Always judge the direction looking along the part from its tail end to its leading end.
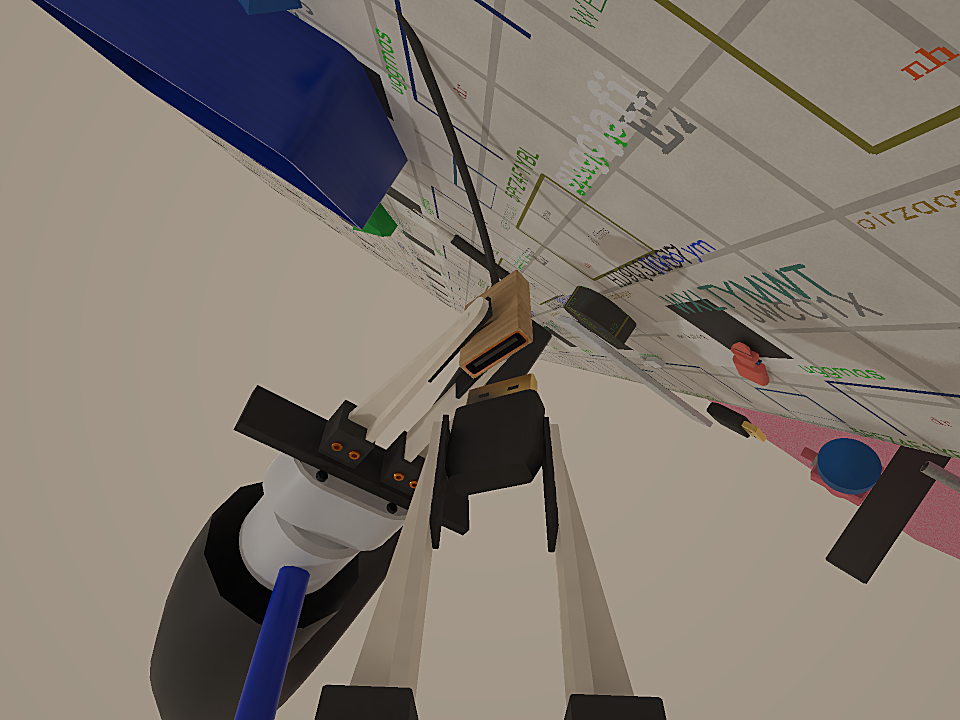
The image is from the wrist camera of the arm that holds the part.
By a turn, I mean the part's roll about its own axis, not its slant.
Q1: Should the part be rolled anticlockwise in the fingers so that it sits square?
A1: no
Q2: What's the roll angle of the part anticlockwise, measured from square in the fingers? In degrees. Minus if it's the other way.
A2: +23
